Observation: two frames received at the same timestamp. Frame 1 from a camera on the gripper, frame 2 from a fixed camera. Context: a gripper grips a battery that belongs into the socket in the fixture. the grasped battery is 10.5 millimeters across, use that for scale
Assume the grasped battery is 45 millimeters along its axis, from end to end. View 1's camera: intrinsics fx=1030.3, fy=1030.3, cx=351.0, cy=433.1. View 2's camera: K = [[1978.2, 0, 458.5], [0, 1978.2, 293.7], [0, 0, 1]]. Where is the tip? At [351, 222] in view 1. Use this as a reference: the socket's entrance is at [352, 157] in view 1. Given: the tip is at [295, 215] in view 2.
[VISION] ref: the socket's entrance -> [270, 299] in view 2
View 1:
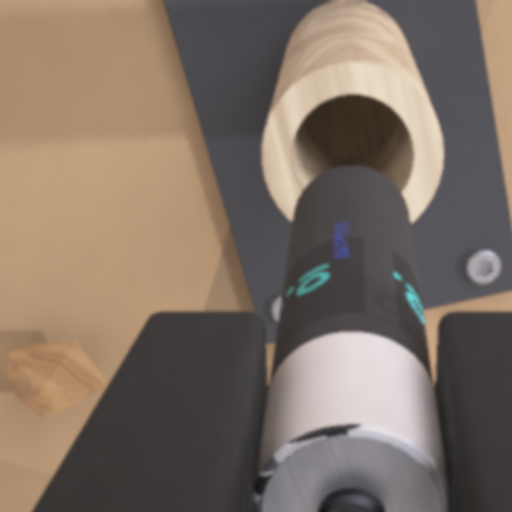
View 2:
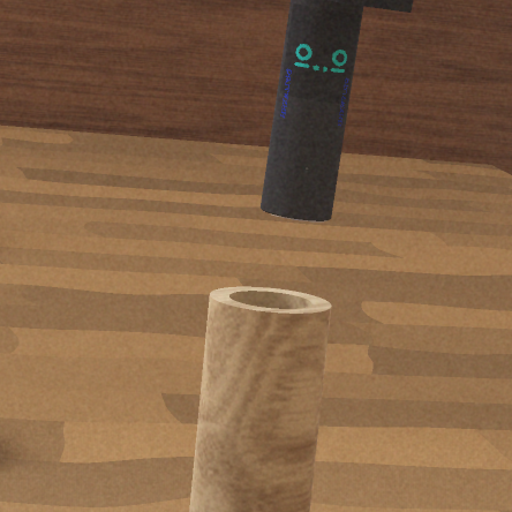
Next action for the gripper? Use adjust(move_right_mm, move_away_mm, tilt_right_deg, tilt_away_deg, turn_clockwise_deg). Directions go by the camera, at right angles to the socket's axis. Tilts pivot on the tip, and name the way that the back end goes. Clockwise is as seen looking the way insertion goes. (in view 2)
adjust(-2.4, -1.2, -3, -1, 0)
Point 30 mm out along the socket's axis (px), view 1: [358, 258]
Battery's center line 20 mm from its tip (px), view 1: [351, 318]
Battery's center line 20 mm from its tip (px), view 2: [315, 80]
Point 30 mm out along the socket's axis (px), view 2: [290, 97]
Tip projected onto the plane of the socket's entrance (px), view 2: [286, 299]
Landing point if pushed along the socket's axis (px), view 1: [349, 183]
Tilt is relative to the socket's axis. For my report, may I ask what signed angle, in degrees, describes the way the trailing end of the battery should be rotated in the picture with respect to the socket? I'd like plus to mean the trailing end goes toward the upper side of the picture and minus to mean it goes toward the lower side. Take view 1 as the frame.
+3°
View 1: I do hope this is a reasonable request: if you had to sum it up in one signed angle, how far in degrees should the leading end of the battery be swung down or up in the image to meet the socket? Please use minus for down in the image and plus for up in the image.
-3°
